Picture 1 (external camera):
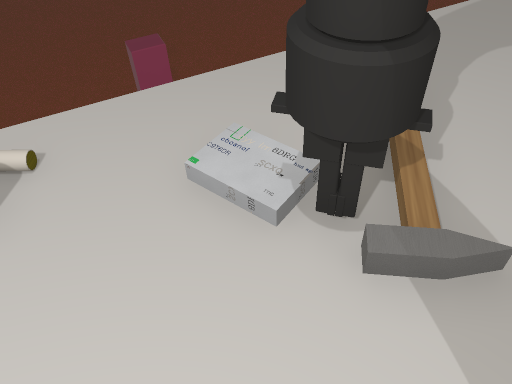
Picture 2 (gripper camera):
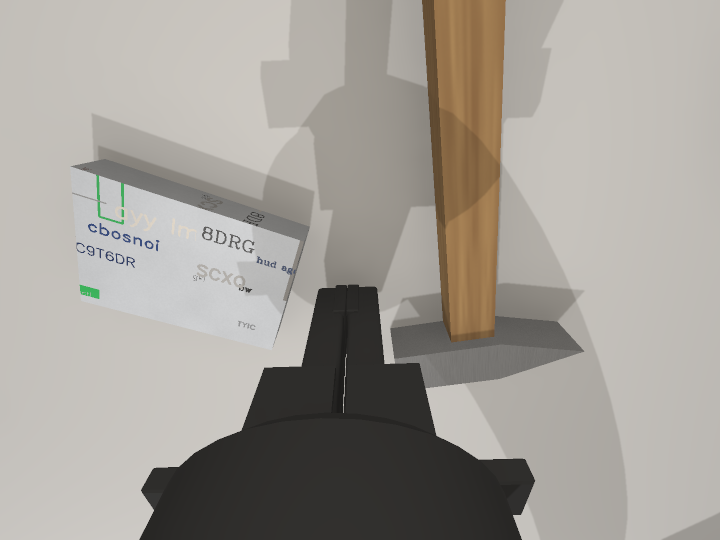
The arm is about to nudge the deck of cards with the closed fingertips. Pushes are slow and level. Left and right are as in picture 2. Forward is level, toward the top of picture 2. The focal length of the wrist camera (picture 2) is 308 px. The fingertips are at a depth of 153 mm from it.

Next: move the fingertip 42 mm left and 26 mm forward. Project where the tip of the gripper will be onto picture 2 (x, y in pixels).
[255, 258]

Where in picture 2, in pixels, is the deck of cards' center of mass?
[196, 263]

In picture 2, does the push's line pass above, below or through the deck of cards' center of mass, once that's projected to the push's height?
Above it

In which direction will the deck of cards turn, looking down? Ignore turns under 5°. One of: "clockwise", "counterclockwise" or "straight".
counterclockwise
